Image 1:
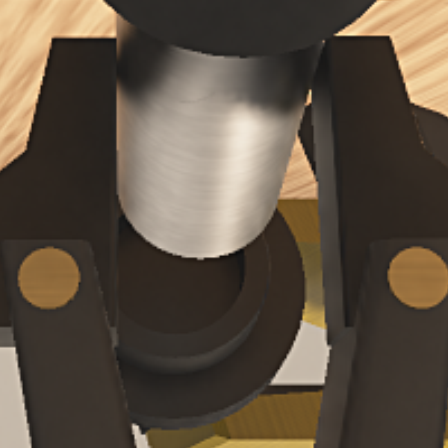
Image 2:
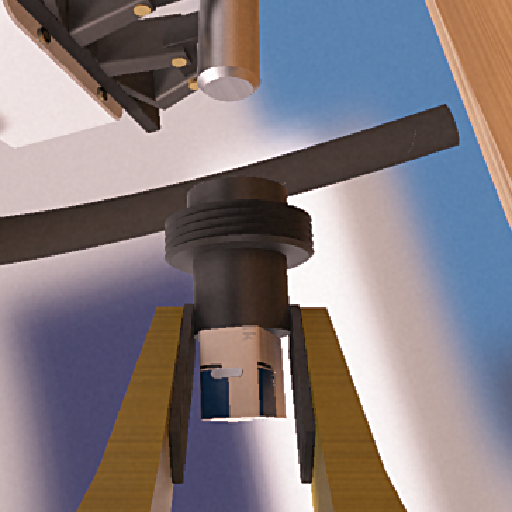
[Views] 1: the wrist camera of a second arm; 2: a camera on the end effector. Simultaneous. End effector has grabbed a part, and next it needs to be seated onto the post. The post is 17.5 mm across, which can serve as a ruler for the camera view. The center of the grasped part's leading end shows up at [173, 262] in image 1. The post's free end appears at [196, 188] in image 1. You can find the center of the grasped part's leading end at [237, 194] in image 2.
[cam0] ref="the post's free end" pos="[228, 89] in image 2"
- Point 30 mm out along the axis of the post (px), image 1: [184, 277]
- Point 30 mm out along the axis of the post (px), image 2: [227, 192]
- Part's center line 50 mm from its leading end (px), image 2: [245, 400]
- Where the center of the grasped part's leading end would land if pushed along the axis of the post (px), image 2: [237, 90]
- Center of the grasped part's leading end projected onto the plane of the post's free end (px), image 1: [183, 170]

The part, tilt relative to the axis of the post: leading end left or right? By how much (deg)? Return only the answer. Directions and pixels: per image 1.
Right, 1 deg

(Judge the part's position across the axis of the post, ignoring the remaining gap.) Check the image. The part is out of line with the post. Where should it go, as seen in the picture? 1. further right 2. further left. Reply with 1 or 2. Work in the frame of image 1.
1

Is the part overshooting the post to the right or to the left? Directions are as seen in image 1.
left

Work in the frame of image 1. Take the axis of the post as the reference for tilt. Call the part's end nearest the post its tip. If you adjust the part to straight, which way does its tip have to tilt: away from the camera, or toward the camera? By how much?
Away from the camera, 2 degrees

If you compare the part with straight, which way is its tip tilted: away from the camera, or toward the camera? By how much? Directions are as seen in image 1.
Toward the camera, 2 degrees

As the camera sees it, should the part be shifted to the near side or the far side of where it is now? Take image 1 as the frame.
the near side

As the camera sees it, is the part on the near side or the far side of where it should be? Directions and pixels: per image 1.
the far side

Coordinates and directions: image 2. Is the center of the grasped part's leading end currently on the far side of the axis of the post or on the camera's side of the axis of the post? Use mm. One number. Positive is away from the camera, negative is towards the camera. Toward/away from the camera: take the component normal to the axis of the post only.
+1

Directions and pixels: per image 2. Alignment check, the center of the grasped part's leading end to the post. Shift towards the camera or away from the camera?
Towards

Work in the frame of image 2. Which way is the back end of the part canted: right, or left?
It's canted right.

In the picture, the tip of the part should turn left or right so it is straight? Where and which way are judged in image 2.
right
